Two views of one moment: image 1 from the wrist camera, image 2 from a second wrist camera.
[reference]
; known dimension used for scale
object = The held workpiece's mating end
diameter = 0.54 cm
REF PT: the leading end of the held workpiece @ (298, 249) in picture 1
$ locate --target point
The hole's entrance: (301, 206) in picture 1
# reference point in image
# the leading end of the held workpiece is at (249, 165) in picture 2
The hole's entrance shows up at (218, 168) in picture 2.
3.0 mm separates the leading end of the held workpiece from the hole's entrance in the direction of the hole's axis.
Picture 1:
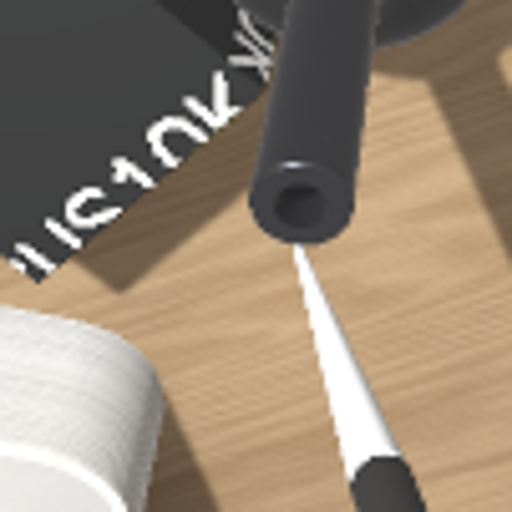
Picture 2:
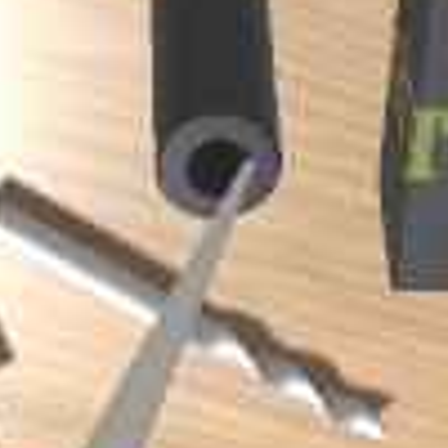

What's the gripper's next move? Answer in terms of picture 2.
Tilt the held workpiece's rear end 19 degrees right and 2 degrees to the far side, pivoting on its tip. Shift the held workpiece 3 mm left and 2 mm to the far side. Then slide it straight in.
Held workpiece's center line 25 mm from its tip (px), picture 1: (335, 353)
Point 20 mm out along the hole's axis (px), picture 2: (226, 322)
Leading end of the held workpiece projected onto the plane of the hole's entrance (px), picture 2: (247, 144)
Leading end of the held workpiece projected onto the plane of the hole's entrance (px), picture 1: (301, 232)
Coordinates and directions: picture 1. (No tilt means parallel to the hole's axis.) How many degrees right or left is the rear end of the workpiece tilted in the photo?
12° right.
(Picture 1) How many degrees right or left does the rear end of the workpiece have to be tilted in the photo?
12° left.
